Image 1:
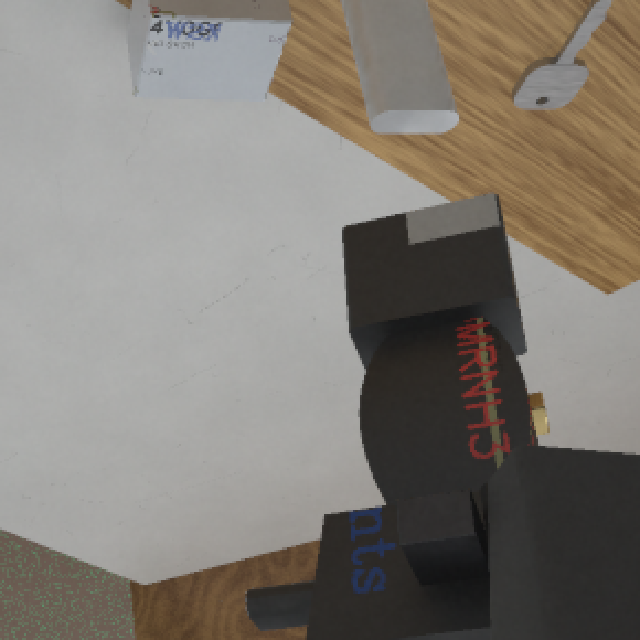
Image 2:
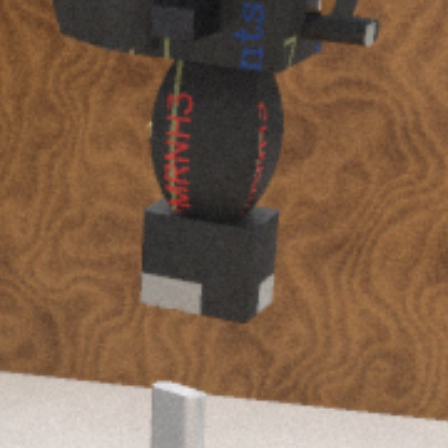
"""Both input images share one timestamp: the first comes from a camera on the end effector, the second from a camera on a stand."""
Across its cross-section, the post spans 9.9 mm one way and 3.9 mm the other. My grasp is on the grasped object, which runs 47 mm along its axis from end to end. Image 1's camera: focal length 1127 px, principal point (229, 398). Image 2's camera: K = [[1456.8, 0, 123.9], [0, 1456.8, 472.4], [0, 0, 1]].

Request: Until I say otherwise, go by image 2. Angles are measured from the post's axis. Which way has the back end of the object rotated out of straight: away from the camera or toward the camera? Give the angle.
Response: Toward the camera, 11°
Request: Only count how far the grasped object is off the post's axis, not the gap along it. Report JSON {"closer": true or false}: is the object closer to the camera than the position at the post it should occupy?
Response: {"closer": false}
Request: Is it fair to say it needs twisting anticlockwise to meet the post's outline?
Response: No
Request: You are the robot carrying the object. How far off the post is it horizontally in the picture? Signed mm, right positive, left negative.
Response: +3.2 mm
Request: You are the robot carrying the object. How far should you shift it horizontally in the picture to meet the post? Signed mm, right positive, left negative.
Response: -3.2 mm
